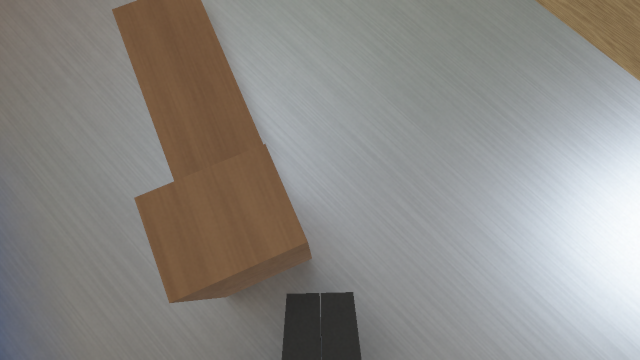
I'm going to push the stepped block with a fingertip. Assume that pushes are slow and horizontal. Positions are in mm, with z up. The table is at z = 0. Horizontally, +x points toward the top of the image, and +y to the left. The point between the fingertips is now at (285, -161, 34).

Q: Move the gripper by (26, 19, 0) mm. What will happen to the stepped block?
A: It slides along with almost no turn.
